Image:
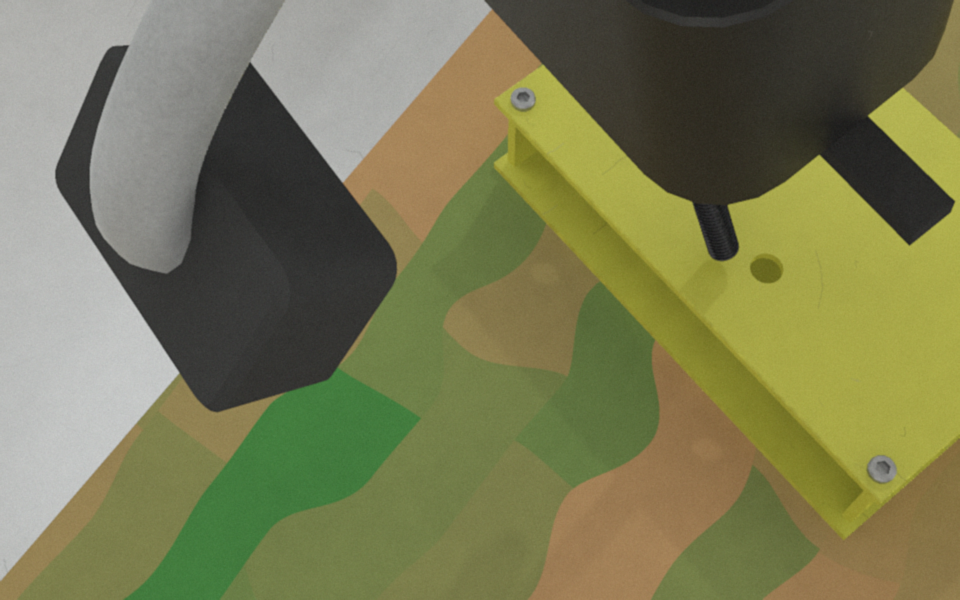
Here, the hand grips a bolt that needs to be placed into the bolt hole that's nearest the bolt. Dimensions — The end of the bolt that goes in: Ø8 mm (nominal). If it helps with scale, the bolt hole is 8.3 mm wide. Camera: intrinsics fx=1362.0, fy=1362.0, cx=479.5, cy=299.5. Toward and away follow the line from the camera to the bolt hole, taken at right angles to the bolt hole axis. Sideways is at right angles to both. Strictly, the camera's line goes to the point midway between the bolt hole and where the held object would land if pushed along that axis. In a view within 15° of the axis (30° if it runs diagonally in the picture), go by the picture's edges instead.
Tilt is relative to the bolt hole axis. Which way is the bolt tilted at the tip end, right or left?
Right
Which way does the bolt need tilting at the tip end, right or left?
Left
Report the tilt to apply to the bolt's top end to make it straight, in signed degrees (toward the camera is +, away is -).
+3°
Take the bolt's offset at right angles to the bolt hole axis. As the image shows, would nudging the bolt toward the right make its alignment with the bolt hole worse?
No
